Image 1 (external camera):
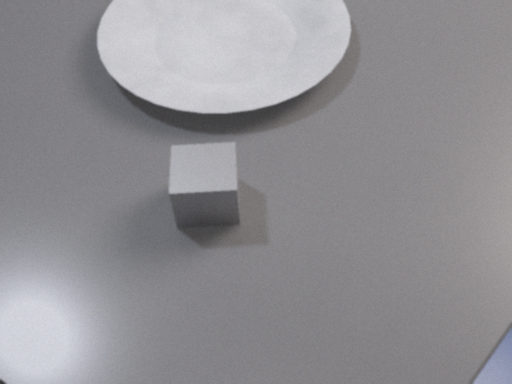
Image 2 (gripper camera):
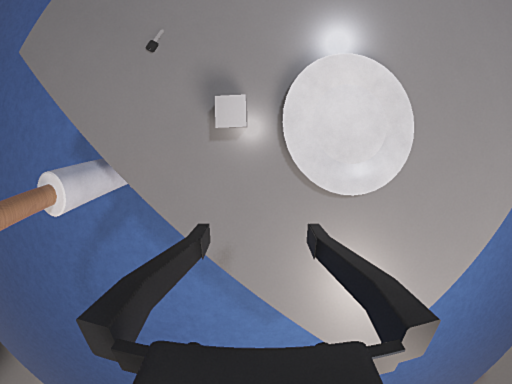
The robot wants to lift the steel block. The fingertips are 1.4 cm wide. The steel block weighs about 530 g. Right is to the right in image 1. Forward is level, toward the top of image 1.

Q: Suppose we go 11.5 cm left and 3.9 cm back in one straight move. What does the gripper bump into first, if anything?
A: Nothing
